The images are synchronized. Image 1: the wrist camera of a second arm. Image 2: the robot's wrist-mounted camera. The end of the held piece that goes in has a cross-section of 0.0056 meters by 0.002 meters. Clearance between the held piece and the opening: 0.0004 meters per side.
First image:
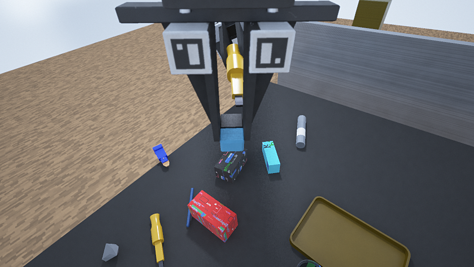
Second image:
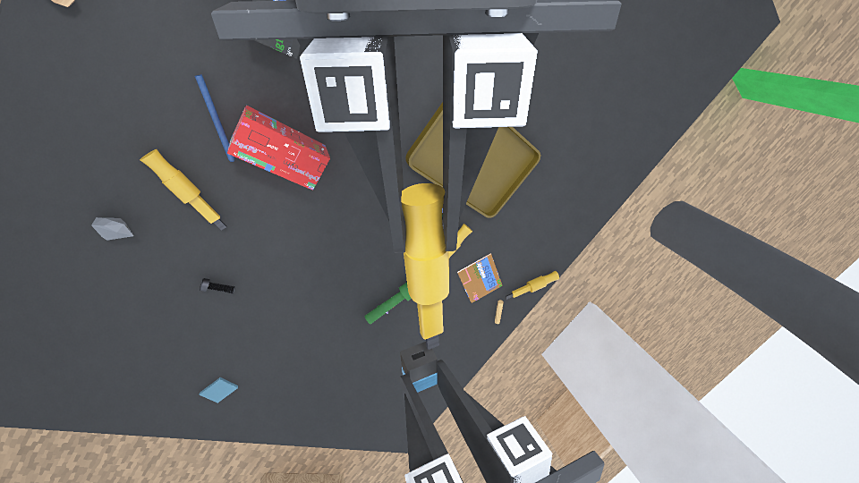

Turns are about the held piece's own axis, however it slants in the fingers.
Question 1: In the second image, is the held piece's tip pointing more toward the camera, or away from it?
away
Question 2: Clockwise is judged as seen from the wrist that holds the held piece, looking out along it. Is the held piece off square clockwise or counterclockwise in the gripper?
counterclockwise
